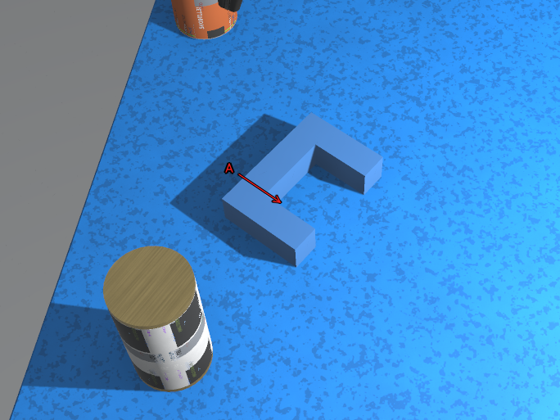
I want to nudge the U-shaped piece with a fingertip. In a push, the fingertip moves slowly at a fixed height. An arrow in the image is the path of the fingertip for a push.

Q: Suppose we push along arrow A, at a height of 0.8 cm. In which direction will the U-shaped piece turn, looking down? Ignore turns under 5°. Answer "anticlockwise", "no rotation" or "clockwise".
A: anticlockwise
